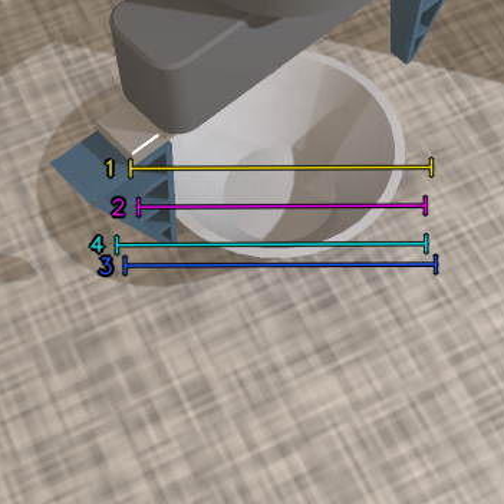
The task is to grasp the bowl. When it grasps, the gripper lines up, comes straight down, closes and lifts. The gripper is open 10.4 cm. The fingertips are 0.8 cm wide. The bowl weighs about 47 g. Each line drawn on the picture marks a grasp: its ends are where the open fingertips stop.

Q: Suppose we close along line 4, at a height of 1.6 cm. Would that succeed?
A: No.
